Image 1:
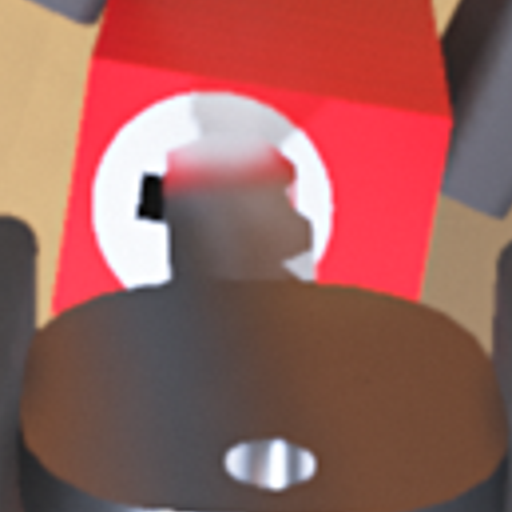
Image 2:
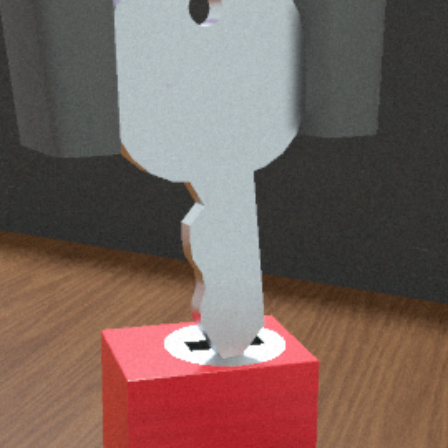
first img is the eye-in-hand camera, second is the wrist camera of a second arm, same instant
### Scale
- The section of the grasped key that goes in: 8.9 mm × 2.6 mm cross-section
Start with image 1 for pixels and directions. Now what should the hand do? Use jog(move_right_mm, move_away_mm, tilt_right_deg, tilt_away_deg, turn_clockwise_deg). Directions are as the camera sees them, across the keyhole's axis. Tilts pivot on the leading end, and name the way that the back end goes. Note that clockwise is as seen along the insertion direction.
jog(-1.0, 3.9, -5, -2, 7)
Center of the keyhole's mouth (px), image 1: (212, 207)
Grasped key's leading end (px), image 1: (234, 151)
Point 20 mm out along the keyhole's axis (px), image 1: (195, 344)
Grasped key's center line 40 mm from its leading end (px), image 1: (268, 497)
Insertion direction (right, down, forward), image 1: [0.03, -0.14, 0.99]
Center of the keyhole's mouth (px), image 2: (224, 343)
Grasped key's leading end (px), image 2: (228, 353)
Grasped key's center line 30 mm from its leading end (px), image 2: (207, 100)
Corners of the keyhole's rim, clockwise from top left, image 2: (183, 342), (257, 335), (266, 344), (190, 351)
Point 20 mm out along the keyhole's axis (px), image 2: (226, 183)
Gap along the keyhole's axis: 0.3 mm
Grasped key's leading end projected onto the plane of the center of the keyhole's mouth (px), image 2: (228, 355)
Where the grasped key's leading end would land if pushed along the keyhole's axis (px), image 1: (234, 150)
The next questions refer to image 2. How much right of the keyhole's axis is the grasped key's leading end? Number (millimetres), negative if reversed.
0.4
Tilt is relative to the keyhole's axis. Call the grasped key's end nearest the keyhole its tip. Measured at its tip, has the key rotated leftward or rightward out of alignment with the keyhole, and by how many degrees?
Rightward, 5°
